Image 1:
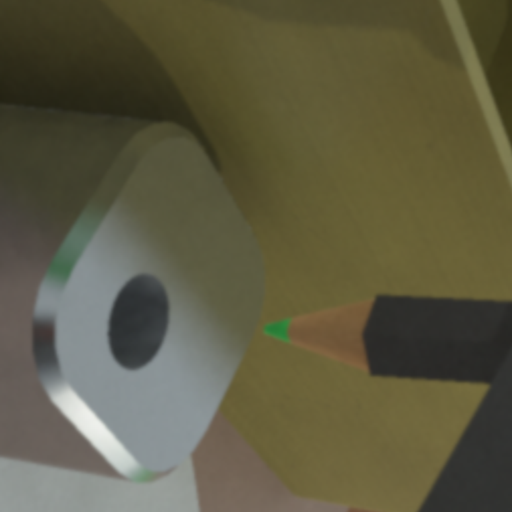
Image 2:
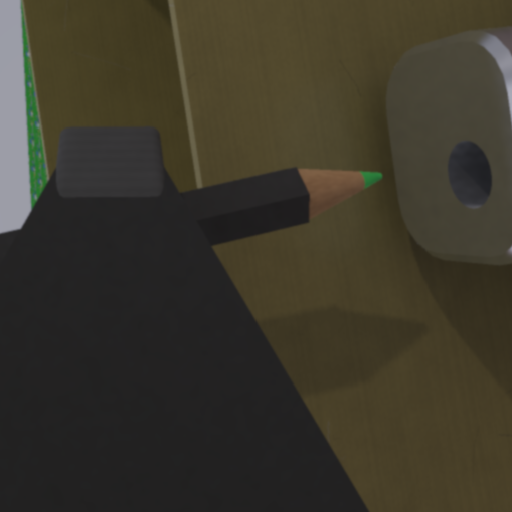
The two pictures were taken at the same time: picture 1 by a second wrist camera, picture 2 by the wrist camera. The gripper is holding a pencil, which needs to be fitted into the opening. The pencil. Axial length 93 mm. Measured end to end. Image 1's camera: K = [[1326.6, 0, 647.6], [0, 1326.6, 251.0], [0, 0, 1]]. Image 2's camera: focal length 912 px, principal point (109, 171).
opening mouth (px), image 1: (139, 321)
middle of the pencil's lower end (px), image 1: (266, 328)
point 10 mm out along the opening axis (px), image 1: (226, 334)
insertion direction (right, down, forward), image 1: [-0.96, -0.12, 0.25]
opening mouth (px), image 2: (469, 174)
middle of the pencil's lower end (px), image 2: (380, 175)
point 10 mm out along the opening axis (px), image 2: (408, 183)
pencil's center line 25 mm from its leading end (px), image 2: (217, 213)
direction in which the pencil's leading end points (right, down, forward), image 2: [0.96, -0.21, 0.21]
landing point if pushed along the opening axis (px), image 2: (458, 164)
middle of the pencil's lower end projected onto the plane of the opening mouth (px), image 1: (156, 312)
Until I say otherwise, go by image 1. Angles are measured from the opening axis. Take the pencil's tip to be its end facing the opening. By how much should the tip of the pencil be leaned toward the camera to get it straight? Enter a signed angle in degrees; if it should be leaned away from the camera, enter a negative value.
2.7°
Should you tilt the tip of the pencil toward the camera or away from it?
toward
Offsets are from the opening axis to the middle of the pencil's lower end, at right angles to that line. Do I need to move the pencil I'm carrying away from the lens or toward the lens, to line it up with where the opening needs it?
I need to move it toward the lens.
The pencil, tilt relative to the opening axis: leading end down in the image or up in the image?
down
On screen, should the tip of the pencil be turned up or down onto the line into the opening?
up
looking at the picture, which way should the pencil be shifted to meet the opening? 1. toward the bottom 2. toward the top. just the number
1
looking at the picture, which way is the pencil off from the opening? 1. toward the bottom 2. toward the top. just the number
2
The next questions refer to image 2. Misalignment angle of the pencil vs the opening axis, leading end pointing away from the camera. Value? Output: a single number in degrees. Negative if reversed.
-2.7
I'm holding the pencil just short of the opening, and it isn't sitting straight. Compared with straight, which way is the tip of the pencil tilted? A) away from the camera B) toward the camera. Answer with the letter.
B
